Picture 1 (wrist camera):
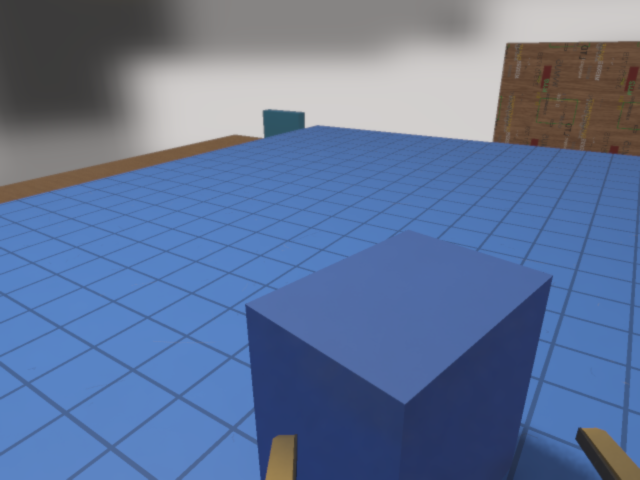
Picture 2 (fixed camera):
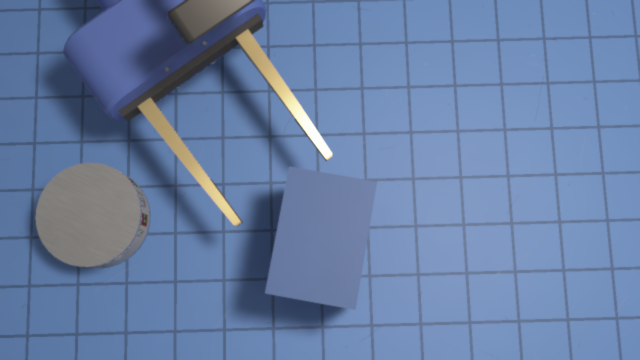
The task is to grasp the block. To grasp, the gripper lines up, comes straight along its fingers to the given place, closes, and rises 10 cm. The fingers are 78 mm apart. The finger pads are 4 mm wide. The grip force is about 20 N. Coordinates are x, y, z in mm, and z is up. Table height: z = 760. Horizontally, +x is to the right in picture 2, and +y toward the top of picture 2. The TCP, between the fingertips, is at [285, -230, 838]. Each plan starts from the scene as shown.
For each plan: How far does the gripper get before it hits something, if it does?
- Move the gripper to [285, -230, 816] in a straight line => All the way
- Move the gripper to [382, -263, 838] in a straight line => About 30 mm
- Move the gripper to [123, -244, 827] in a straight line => All the way
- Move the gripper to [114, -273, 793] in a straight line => About 152 mm
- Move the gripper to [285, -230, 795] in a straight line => All the way
